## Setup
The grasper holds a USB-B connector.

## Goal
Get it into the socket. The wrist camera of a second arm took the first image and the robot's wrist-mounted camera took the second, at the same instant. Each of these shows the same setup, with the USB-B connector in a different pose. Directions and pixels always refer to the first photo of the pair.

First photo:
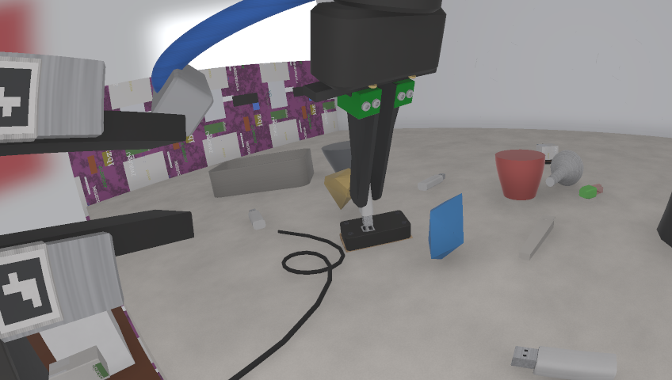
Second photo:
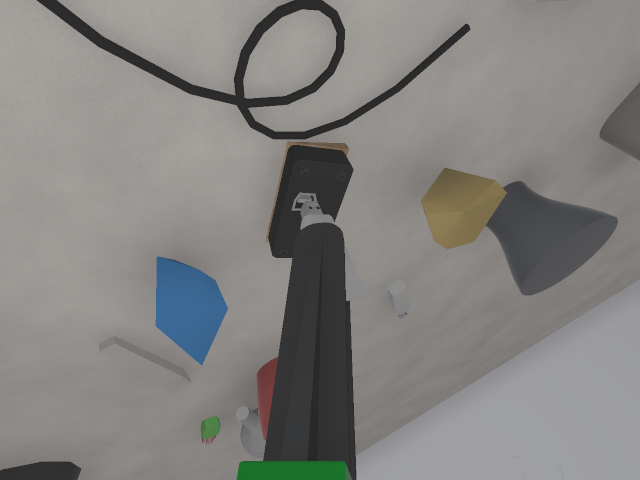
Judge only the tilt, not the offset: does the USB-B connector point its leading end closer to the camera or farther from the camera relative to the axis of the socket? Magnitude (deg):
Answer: 0°
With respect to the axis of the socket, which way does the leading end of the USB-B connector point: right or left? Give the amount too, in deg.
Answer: Right, 2°
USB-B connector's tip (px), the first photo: x=367, y=224
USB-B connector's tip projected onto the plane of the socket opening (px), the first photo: x=367, y=226
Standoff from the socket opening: 2.6 mm

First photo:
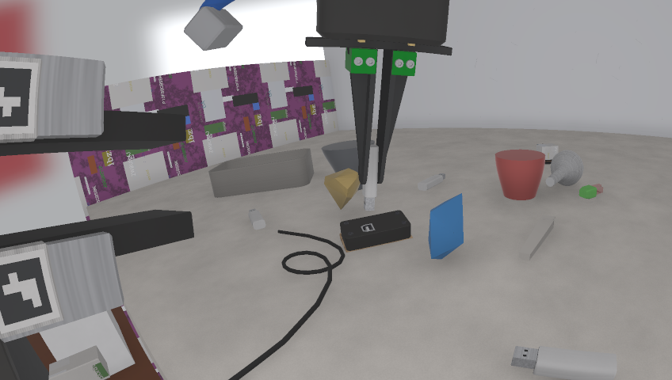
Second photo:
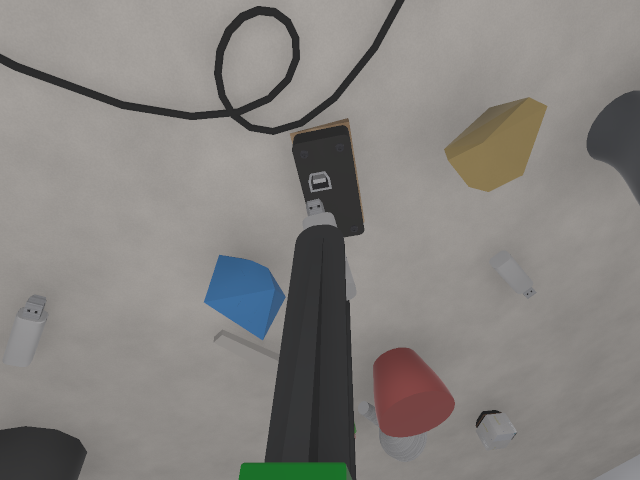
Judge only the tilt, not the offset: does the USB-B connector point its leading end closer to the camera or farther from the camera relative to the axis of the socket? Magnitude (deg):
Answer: Closer, 10°
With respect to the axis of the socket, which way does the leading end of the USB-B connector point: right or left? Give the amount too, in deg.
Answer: Left, 6°
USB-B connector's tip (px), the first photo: x=368, y=209
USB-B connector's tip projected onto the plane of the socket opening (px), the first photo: x=370, y=229
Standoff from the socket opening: 20.0 mm

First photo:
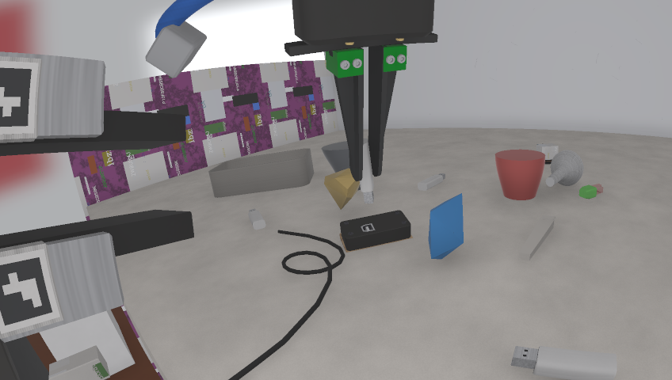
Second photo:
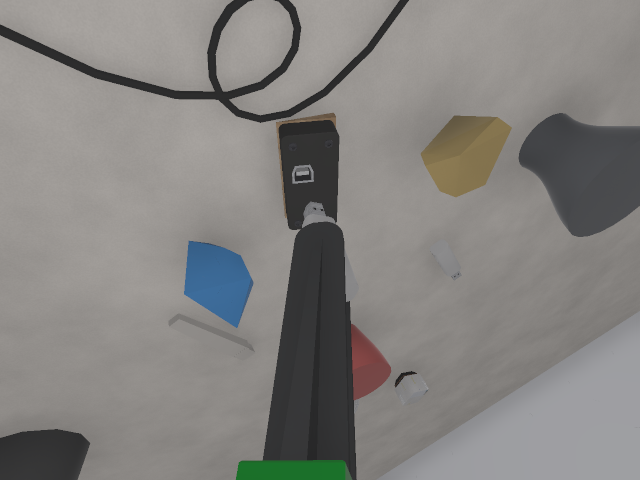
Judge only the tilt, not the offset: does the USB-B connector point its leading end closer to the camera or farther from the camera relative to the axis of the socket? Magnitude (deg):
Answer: 0°
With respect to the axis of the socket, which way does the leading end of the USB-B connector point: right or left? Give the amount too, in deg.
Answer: Right, 3°
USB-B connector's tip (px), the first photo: x=369, y=201
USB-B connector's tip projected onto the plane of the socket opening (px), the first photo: x=370, y=226
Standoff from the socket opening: 24.6 mm

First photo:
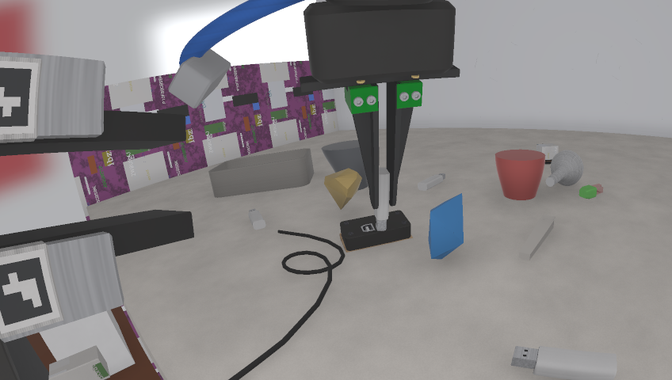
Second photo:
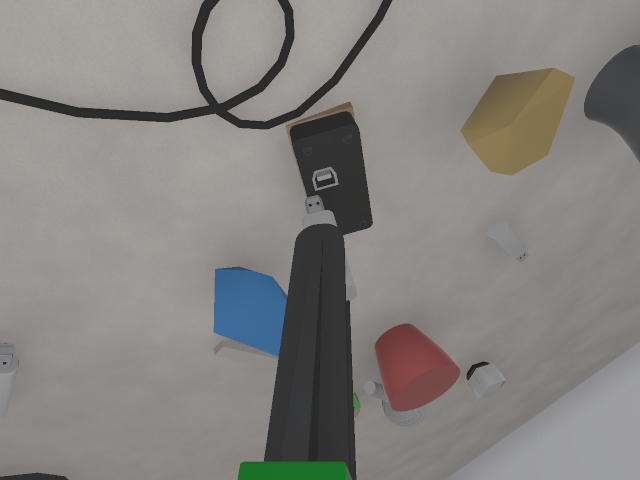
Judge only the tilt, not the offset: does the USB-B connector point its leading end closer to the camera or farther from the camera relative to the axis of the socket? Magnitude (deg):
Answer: Closer, 1°
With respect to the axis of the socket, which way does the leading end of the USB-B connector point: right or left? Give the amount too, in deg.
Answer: Left, 4°
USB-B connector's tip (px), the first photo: x=380, y=228
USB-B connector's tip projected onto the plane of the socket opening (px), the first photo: x=380, y=230
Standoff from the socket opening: 1.8 mm

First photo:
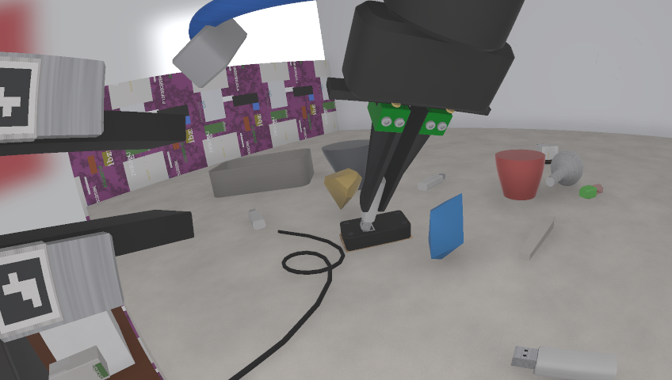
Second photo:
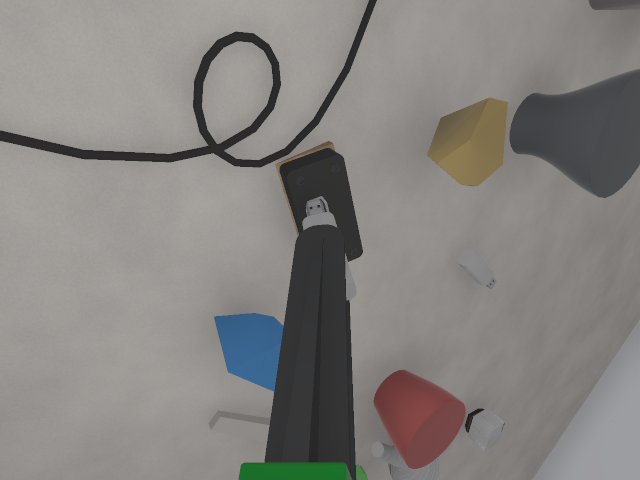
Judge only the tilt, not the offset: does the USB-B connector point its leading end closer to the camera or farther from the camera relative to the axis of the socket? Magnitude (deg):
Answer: Farther, 11°
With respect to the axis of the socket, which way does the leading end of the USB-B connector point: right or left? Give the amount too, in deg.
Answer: Left, 15°
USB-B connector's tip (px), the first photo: x=364, y=227
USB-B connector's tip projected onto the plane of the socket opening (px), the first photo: x=364, y=229
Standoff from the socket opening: 2.4 mm

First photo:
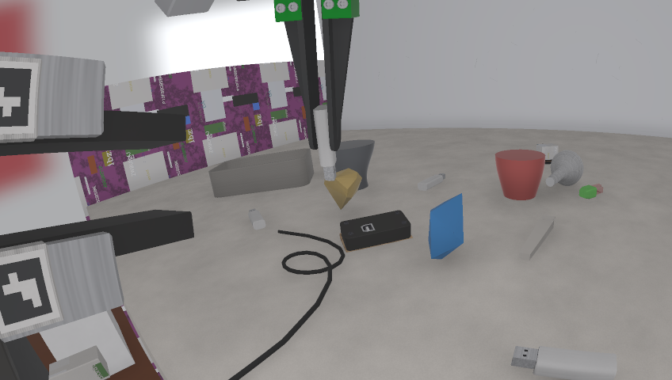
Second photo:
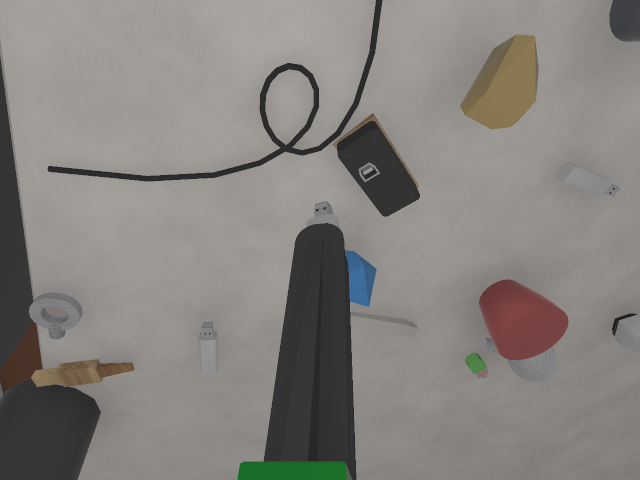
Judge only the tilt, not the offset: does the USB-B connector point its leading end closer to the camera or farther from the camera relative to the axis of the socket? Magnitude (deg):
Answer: Farther, 2°
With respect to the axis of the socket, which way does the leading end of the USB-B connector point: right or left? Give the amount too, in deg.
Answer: 0°
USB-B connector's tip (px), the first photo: x=330, y=178
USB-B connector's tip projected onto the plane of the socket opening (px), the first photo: x=339, y=244
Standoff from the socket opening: 59.5 mm
